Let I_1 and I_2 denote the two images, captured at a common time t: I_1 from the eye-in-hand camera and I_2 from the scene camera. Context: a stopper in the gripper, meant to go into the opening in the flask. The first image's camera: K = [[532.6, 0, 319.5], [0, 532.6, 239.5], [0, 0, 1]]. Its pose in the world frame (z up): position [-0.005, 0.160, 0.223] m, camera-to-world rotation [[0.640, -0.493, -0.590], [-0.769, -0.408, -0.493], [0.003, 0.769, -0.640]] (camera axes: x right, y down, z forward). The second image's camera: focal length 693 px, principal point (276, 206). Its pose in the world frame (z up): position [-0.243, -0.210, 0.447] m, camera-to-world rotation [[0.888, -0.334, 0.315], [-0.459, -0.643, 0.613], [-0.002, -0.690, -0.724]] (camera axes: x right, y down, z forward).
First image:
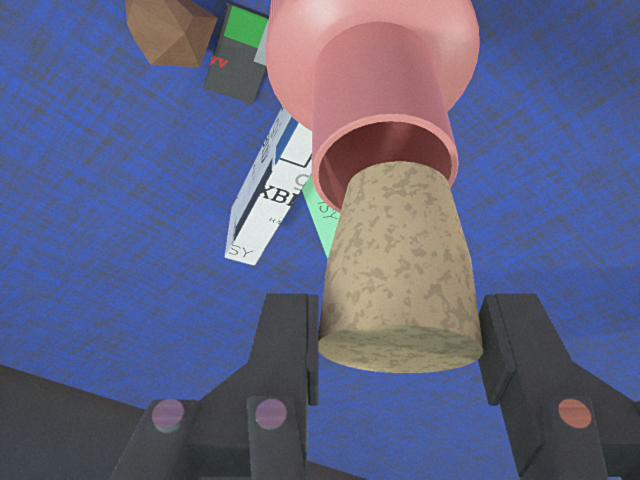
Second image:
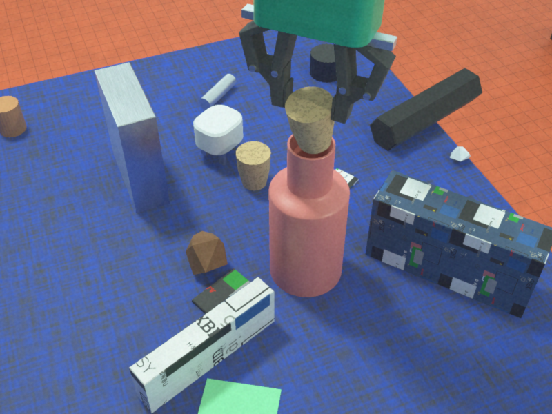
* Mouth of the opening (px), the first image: (384, 174)
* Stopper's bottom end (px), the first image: (397, 192)
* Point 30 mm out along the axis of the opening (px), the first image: (397, 284)
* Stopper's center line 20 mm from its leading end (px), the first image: (397, 274)
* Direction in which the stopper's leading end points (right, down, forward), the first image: [0.07, -0.88, 0.47]
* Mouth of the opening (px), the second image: (311, 143)
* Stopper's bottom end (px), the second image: (314, 140)
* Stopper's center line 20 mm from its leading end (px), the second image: (311, 121)
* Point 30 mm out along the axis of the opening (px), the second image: (313, 108)
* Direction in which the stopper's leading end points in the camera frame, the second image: [0.14, 0.56, 0.82]
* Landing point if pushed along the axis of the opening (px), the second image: (314, 145)
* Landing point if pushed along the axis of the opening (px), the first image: (395, 178)
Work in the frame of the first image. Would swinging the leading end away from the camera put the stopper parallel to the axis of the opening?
Yes
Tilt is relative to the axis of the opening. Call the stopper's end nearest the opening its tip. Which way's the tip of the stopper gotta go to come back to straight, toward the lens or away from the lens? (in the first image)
Away
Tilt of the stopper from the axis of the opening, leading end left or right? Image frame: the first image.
Right
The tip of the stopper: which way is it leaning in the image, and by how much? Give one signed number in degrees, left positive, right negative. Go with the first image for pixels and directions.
-6.0°
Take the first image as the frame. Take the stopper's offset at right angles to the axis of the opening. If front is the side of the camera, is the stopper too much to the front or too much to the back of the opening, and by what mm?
Too much to the back, 1.7 mm.
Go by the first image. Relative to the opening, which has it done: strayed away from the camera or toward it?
away
